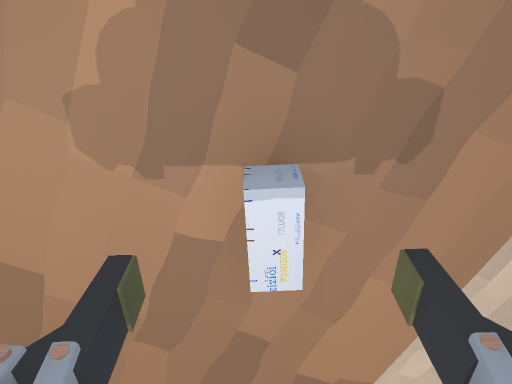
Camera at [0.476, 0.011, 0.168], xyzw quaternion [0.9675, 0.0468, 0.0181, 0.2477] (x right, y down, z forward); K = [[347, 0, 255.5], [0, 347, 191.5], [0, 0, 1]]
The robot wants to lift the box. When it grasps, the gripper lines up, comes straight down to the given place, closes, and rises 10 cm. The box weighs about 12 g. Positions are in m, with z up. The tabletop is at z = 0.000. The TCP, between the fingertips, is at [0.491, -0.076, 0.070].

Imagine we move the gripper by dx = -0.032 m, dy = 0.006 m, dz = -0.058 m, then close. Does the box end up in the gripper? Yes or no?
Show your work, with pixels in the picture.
Open fingertips: [107, 183] and [294, 179]
Their height above the table: 0.012 m
Way in: a finger hits the box at [296, 209].
Answer: No
